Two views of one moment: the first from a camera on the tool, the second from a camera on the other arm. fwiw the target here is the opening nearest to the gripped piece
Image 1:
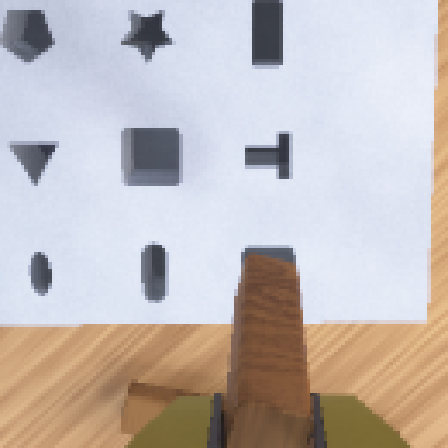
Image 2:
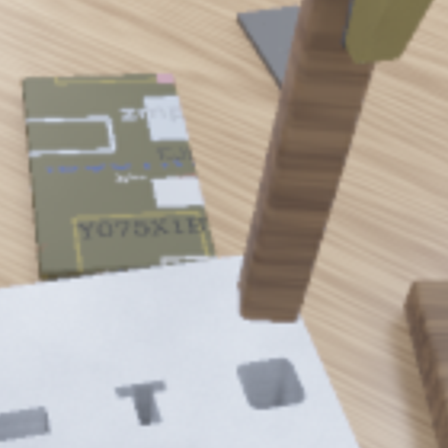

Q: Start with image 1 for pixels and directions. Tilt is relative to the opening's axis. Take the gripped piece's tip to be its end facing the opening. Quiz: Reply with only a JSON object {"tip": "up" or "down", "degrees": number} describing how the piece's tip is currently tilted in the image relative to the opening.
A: {"tip": "up", "degrees": 2}
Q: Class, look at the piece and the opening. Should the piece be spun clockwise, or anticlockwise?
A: anticlockwise
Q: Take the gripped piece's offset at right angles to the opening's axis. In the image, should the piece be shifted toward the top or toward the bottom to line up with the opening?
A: Toward the bottom
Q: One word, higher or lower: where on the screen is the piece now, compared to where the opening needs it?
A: higher
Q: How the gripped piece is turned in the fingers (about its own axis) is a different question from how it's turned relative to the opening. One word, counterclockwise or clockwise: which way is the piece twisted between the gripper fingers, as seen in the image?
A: clockwise
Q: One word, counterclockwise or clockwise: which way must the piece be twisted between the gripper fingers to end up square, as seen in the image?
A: counterclockwise
